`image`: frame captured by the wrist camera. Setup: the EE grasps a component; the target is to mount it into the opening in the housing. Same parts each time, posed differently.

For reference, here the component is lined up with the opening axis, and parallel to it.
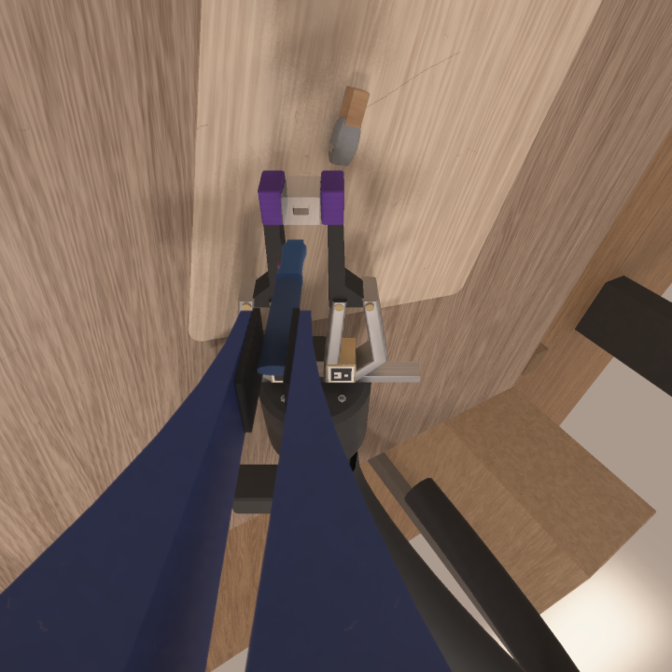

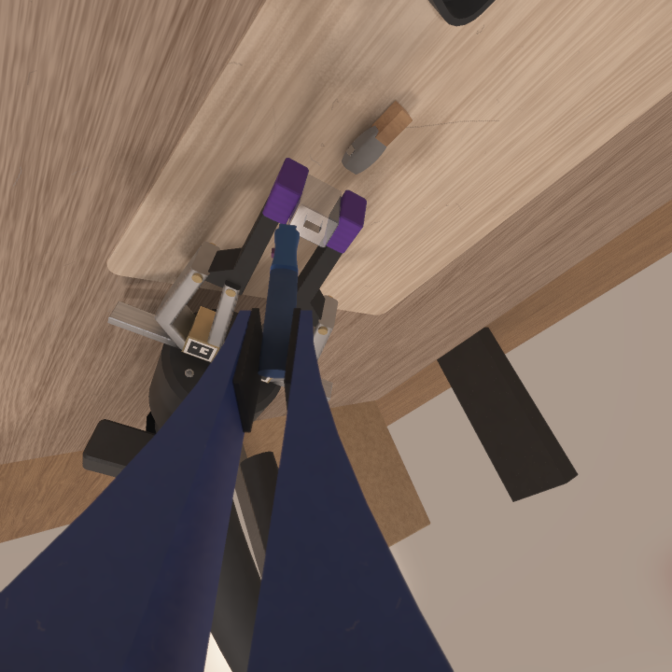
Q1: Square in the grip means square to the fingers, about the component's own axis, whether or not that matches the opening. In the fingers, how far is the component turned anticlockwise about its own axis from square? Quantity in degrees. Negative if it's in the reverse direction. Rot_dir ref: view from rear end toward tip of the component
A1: -8.9
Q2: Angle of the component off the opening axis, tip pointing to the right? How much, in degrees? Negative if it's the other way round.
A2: -5.1
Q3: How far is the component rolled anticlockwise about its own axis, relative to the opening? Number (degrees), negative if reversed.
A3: 19.1
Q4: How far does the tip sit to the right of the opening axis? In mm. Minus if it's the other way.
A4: -8
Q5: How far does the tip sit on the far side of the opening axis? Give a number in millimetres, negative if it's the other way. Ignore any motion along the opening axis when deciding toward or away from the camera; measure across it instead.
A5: -2
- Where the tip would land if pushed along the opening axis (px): [290, 216]

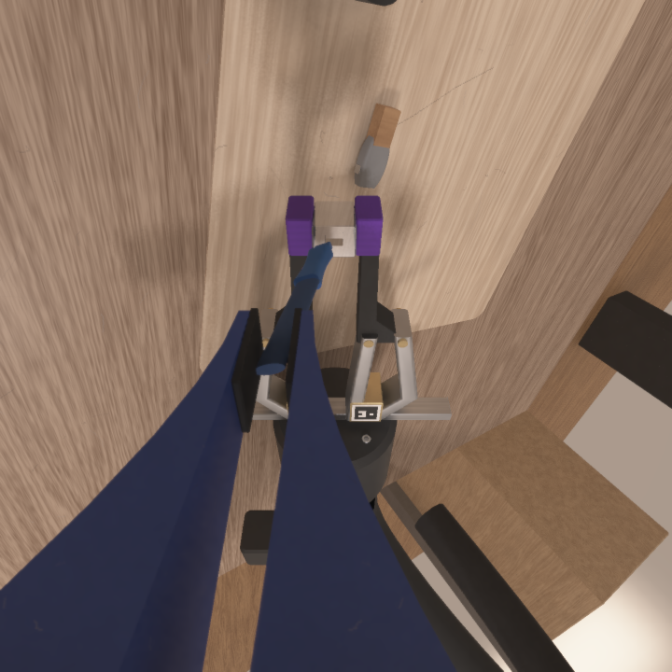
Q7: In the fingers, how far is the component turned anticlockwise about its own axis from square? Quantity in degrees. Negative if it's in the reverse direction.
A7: 22.0
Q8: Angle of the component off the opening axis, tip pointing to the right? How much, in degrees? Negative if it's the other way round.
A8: 9.7
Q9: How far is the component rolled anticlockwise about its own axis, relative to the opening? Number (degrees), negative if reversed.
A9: 22.0
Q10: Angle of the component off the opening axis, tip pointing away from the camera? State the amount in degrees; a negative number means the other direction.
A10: -1.0
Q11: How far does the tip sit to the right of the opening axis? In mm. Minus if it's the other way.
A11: -3
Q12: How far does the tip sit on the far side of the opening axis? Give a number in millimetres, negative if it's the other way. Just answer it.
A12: 0
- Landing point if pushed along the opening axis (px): [324, 243]

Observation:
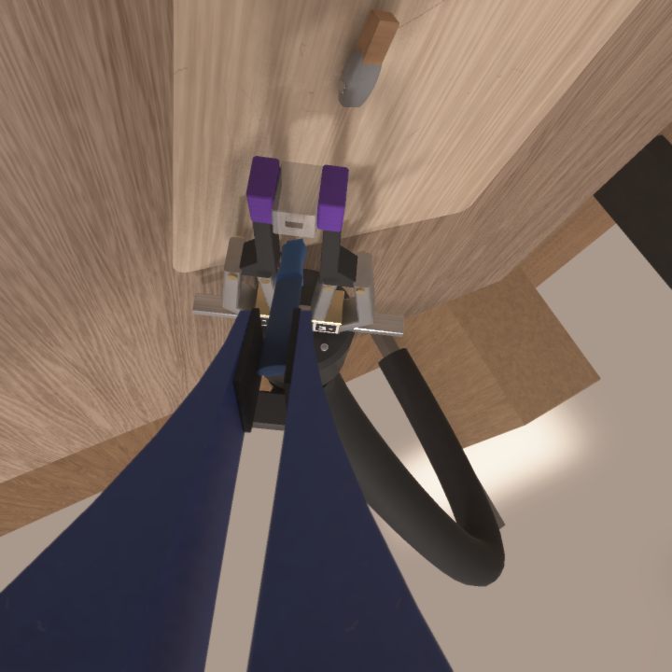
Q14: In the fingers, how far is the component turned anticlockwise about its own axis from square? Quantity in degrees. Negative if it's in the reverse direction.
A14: 10.6
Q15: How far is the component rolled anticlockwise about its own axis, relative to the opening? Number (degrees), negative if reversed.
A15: 16.6
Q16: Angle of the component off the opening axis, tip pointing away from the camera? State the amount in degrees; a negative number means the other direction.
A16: 23.2
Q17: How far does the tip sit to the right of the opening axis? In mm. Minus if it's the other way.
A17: 2
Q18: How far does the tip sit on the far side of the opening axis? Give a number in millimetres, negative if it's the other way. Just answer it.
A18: 0
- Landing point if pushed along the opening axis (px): [298, 226]

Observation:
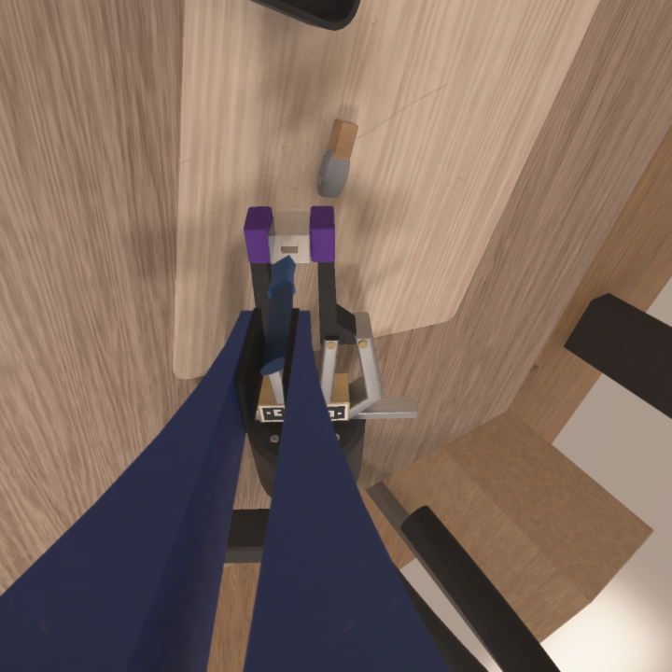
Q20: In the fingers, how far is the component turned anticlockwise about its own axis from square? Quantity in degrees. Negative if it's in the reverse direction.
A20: 29.5
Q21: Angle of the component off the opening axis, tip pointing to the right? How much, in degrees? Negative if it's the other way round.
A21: -1.7
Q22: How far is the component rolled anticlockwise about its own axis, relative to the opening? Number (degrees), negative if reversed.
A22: 29.2
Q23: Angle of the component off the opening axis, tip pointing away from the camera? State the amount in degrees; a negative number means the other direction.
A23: 5.1
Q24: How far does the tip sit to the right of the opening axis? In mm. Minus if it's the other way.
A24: -1
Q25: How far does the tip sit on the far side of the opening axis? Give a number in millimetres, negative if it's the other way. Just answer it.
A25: 0
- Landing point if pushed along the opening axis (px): [286, 248]

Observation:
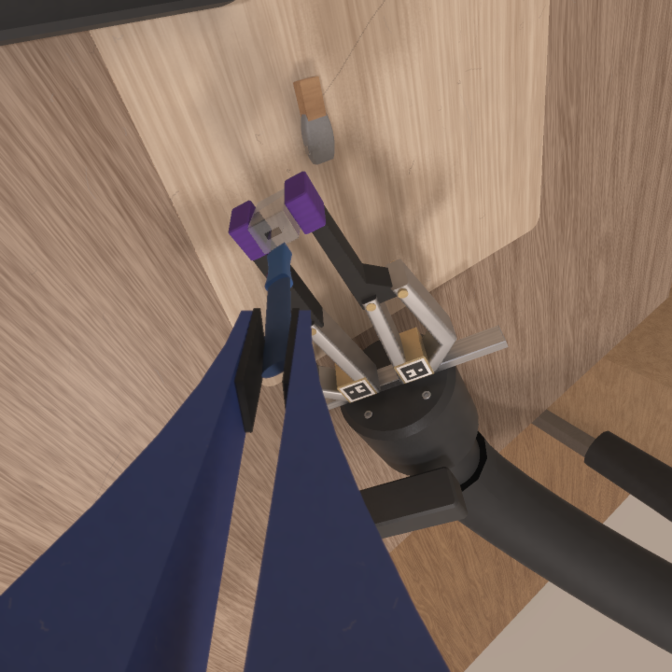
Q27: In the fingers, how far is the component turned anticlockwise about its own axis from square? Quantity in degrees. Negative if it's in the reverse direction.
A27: 32.1
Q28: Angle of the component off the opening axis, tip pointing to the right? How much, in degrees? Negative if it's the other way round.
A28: -4.6
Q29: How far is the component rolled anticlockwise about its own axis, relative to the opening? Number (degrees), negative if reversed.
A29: 4.7
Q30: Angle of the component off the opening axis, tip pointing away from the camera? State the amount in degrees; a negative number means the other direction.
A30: 4.0
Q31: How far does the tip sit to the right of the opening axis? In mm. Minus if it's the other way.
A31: 3
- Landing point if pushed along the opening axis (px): [282, 234]
